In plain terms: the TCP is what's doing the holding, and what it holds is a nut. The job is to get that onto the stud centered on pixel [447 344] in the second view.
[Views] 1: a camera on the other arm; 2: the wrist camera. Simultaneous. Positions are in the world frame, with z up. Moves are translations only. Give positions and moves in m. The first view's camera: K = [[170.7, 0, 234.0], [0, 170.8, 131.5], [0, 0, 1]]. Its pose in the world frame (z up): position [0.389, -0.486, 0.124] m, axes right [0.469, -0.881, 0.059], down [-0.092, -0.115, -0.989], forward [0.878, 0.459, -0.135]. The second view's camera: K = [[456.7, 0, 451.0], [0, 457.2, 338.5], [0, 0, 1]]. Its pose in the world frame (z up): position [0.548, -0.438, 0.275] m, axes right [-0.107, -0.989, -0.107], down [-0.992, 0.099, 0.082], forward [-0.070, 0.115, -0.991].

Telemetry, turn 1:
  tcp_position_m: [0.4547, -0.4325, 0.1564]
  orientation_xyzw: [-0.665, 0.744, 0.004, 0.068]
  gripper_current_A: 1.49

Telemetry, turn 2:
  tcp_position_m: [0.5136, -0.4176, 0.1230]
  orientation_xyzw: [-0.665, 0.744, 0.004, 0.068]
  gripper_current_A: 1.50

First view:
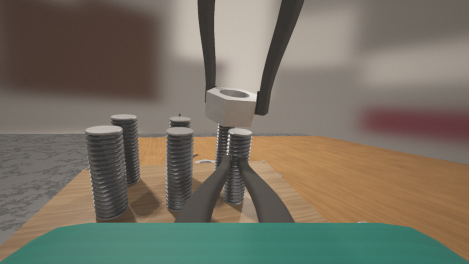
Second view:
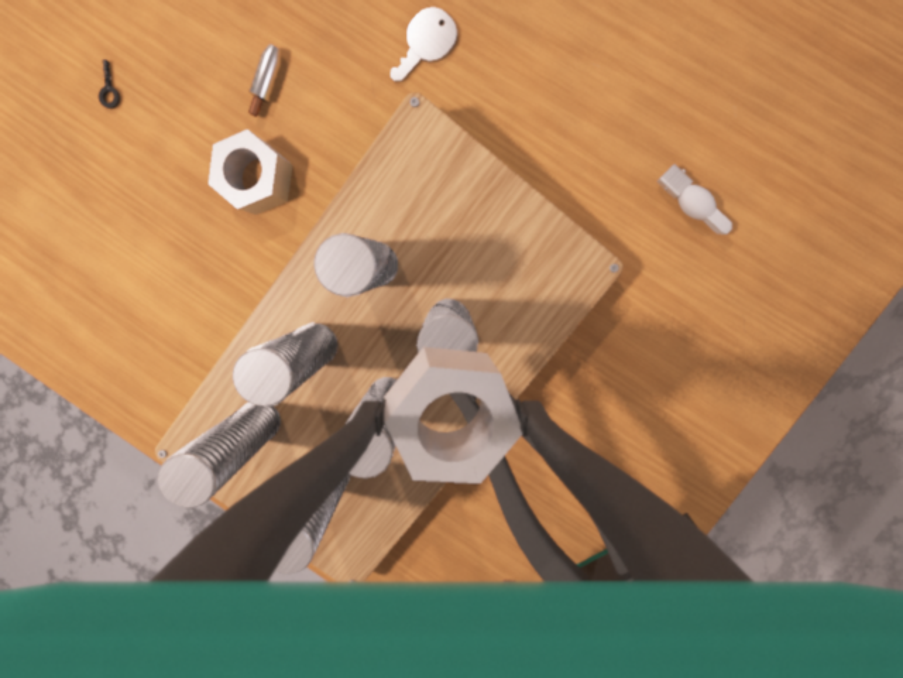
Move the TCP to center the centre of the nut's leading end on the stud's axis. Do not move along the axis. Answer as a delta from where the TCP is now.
[0.0174, -0.0021, 0.0015]

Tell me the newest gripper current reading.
1.50 A
